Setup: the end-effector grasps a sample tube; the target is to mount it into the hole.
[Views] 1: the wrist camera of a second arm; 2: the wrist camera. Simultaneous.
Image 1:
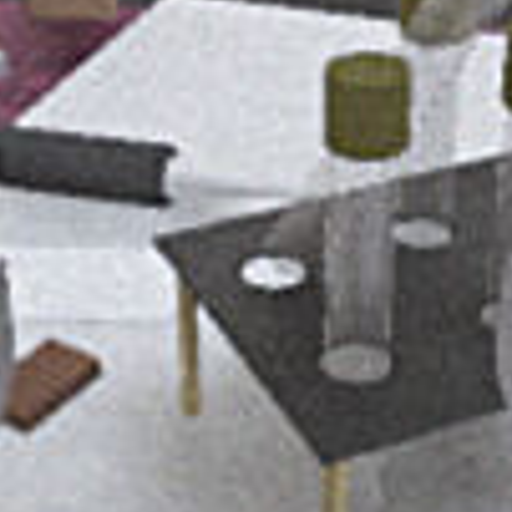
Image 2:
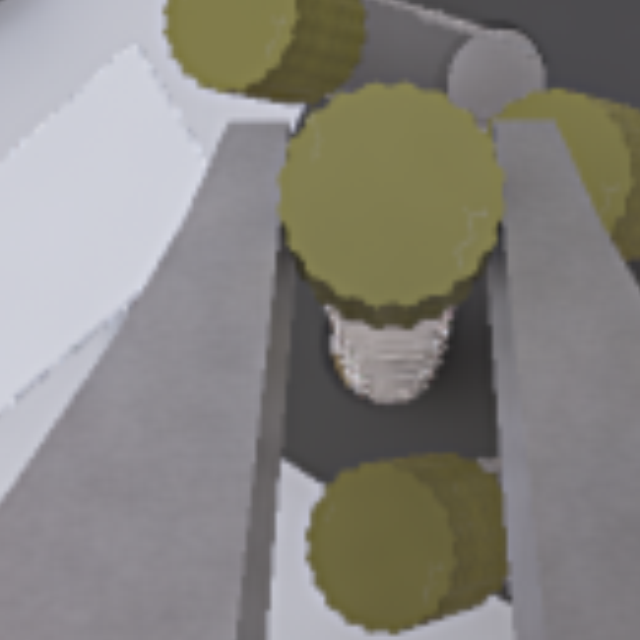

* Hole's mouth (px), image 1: [273, 266]
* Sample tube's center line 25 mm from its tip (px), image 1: [346, 175]
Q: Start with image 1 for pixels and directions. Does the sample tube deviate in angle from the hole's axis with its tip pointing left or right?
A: Left
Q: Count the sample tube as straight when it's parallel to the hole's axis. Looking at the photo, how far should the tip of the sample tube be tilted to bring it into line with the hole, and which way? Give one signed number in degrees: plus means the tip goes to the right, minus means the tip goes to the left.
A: 26°
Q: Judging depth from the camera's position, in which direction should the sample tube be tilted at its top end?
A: Away from the camera's position
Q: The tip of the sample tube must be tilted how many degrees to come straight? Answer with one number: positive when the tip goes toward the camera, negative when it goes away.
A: +12°
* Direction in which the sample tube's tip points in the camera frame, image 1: [-0.42, 0.63, 0.65]
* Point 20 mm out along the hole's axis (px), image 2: [289, 349]
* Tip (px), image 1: [289, 259]
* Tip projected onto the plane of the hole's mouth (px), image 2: [405, 353]
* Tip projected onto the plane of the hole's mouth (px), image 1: [289, 275]
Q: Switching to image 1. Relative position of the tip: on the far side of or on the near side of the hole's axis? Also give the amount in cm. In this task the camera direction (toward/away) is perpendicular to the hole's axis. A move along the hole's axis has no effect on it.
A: 0.35 cm to the near side
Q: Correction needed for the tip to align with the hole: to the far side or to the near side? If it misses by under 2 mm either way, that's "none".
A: Far side
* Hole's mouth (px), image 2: [372, 346]
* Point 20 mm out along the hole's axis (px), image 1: [273, 182]
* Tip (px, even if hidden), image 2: [390, 354]
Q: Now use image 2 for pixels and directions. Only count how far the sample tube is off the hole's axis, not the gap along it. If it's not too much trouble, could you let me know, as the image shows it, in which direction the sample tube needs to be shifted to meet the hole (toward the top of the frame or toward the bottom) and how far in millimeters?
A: Toward the top of the frame, 1.1 mm
